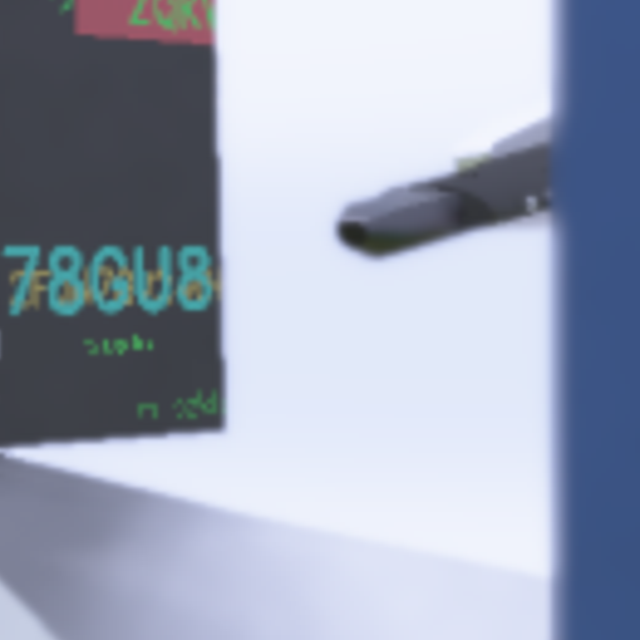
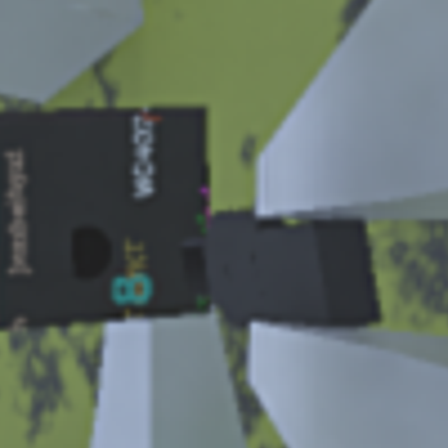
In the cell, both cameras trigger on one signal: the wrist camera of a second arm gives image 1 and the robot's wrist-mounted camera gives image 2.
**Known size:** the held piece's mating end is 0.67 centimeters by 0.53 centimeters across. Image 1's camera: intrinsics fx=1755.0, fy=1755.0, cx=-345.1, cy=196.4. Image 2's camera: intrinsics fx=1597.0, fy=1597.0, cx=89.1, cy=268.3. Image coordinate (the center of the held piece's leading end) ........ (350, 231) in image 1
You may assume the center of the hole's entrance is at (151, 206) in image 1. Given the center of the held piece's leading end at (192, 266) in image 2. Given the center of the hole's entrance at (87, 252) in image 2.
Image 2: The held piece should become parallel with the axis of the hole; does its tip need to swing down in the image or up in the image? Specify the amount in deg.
1.9° up
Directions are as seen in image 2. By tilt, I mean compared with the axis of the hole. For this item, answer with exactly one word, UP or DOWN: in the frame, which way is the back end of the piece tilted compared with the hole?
UP
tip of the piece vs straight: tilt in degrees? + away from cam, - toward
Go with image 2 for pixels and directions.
+10.2°
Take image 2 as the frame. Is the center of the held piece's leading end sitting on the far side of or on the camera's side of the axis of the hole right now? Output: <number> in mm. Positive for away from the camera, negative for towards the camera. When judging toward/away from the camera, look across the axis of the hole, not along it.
2
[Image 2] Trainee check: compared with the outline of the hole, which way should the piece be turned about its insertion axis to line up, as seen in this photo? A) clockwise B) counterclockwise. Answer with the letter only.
A
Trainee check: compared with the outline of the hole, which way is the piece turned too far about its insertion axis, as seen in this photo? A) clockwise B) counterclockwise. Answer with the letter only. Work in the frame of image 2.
B
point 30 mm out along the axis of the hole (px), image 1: (381, 209)
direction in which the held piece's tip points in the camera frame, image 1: [-0.82, 0.15, -0.56]
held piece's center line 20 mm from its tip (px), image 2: (250, 269)
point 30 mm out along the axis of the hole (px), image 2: (193, 270)
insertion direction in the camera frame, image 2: [-0.39, -0.07, 0.92]
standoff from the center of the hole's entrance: 25 mm
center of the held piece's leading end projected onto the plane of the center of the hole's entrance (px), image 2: (102, 252)
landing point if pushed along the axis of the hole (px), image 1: (152, 231)
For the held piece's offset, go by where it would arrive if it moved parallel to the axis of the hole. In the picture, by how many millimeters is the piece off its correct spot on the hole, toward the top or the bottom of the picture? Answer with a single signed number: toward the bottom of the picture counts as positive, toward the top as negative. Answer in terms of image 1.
+2 mm
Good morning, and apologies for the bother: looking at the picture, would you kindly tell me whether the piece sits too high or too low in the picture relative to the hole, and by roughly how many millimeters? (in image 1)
Too low, by 2 mm
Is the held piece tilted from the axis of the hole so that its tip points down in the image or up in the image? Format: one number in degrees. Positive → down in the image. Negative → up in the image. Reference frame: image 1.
9.4
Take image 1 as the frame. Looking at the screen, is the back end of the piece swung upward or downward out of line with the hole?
upward
